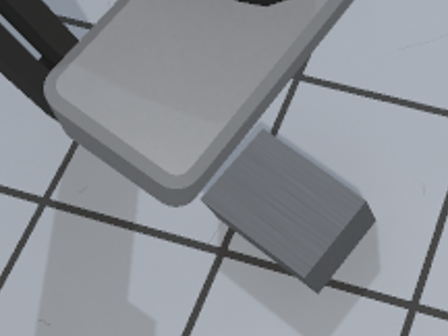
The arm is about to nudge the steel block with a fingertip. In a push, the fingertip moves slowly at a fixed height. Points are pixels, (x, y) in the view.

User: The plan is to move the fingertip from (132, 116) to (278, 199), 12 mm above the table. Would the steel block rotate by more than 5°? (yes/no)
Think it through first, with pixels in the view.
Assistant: In the view, it goes mostly right.
The center of mass is at (290, 210). Projected to the push's height, it's at (286, 205).
The push's line passes through the center of mass.
Pushing right, through the center of mass, slides it with almost no turn.
Answer: no
